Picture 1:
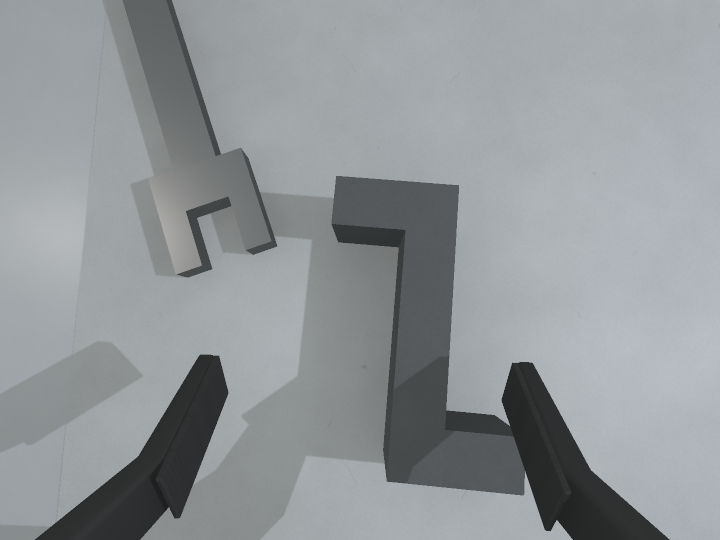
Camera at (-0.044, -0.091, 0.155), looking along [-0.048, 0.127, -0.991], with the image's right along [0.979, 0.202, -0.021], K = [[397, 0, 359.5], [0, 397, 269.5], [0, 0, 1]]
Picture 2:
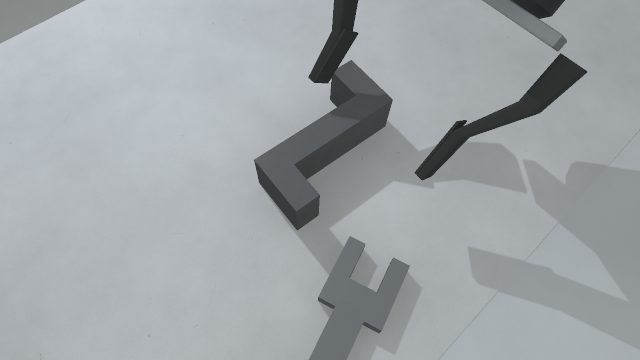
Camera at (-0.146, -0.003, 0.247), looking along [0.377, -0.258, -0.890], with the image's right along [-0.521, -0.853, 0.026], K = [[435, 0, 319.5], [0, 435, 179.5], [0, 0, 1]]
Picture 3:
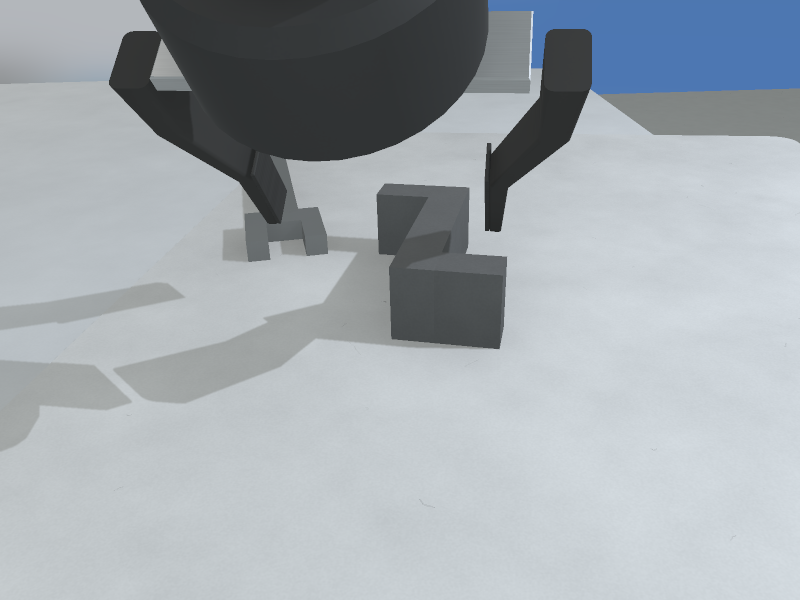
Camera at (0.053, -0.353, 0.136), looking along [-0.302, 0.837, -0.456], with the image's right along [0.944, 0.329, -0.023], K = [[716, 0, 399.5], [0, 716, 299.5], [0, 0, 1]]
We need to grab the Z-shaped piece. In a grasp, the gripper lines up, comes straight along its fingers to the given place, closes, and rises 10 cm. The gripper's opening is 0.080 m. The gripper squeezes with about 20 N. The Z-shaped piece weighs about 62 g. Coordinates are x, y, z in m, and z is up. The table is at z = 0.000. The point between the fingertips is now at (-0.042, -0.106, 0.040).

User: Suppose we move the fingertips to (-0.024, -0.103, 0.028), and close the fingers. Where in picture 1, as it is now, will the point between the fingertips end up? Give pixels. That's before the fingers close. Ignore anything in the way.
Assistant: (422, 374)

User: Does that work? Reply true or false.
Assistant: true
